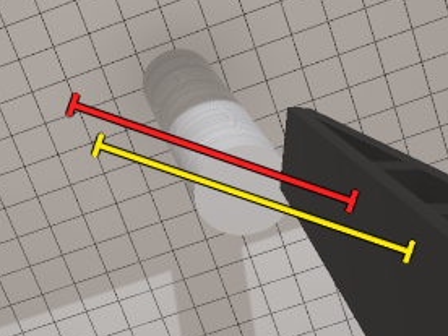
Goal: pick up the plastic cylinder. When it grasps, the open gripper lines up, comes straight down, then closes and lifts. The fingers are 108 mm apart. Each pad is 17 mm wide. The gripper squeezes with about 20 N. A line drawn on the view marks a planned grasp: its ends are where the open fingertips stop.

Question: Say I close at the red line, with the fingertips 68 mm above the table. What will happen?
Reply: It's held firmly, and lifts cleanly.
